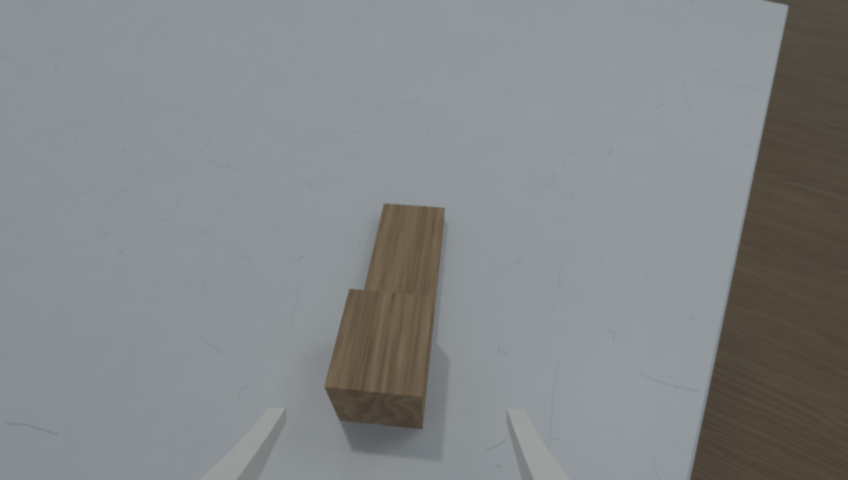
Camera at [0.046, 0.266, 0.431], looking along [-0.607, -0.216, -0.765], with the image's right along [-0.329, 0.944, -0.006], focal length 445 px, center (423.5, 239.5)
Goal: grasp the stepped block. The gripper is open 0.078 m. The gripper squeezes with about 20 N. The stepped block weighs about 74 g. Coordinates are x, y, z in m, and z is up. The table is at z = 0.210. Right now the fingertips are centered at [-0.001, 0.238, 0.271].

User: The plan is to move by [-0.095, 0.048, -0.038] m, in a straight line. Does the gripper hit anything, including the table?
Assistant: Yes.

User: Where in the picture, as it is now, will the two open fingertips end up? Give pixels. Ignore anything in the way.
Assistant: [477, 296] and [625, 297]
